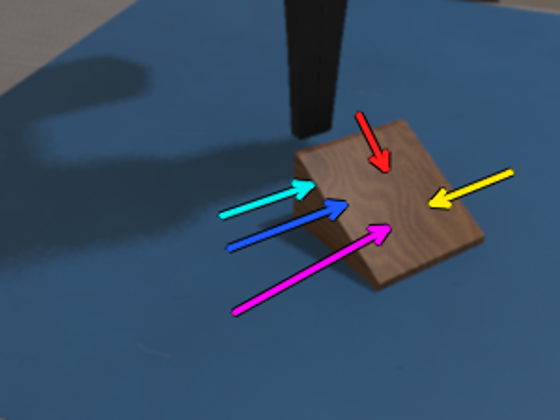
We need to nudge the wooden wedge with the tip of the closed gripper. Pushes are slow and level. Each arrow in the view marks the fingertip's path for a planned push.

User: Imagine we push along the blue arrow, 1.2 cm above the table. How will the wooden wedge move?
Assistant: It slides along with almost no turn.

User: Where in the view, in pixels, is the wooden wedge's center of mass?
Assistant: [378, 200]

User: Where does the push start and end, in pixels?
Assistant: From [229, 248] to [343, 204]
